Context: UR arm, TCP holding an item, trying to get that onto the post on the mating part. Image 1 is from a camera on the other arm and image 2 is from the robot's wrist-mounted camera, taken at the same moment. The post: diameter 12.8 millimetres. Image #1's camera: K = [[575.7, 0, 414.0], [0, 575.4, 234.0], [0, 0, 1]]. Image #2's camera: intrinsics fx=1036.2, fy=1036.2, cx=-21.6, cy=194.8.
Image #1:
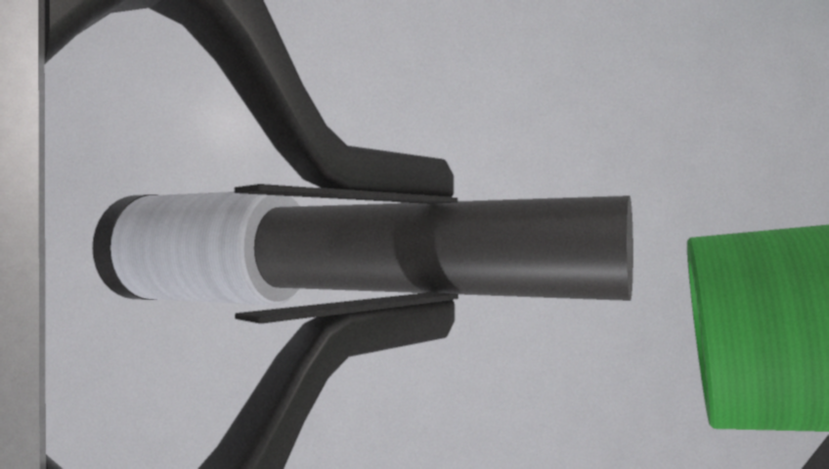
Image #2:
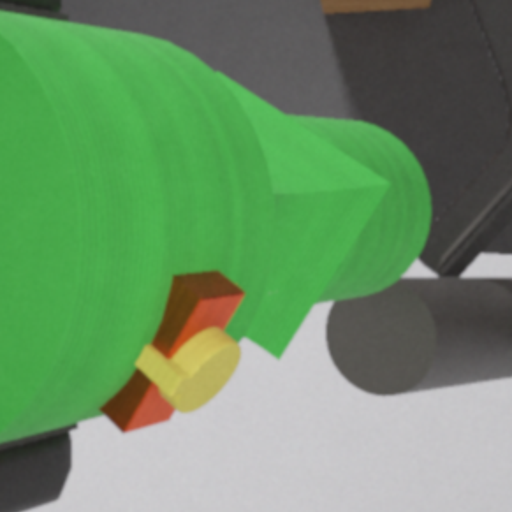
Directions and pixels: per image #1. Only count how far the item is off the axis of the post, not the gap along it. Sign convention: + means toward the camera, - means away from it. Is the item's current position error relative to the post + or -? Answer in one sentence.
The error is +.

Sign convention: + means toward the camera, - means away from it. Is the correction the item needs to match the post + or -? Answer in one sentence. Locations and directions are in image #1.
The correction is -.

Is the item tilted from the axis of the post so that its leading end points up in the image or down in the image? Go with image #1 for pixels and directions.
down

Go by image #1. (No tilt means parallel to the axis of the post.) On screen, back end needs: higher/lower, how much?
Lower, 6°

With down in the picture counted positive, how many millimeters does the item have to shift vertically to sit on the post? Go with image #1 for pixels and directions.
-8.8 mm

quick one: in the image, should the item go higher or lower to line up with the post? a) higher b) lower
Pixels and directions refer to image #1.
a
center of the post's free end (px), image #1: (630, 248)
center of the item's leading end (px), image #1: (697, 330)
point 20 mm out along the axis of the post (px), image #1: (828, 248)
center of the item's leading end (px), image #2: (342, 208)
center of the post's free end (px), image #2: (378, 336)
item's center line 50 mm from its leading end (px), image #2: (19, 223)
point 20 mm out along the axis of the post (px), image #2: (272, 344)
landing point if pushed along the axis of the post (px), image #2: (375, 211)
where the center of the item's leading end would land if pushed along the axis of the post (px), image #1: (624, 326)

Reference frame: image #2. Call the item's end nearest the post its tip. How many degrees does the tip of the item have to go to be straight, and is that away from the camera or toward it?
4°, toward the camera

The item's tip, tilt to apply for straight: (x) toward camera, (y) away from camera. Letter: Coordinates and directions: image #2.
x
